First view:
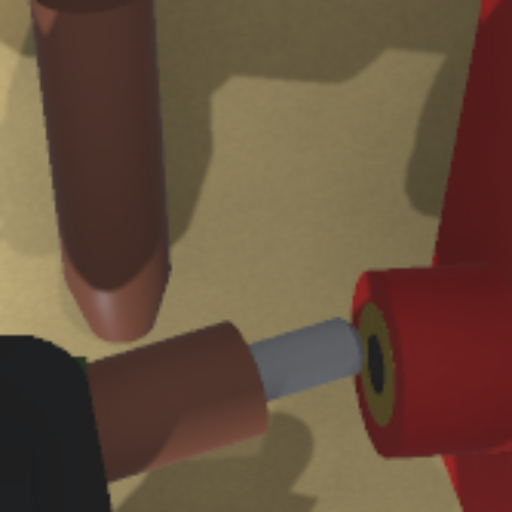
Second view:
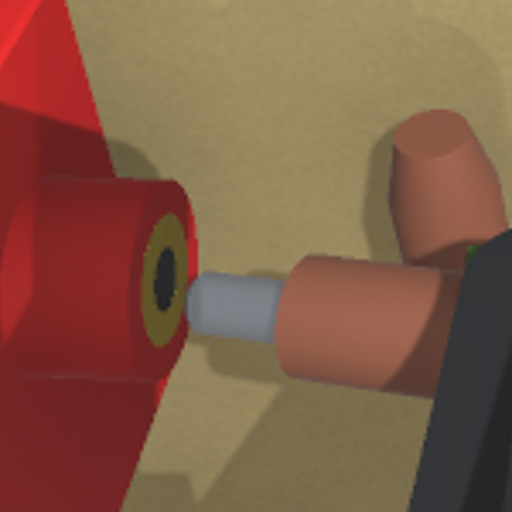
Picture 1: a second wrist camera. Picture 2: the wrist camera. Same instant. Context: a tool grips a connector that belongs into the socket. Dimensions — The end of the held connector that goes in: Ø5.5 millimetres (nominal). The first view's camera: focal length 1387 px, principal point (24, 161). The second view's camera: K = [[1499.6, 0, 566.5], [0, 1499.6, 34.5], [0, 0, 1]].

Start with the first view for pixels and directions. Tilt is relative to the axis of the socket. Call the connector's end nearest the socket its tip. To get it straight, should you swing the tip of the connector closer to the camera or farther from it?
closer

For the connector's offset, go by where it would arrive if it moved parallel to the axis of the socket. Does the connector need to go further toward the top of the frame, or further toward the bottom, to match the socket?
Further toward the bottom

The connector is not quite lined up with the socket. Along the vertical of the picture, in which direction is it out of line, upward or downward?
Upward

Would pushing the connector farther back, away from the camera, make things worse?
No

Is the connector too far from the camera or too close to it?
Too close to the camera, by 1.9 mm.

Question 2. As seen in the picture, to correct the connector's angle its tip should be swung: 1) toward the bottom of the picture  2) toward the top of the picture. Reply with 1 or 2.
1

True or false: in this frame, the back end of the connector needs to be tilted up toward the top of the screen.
True
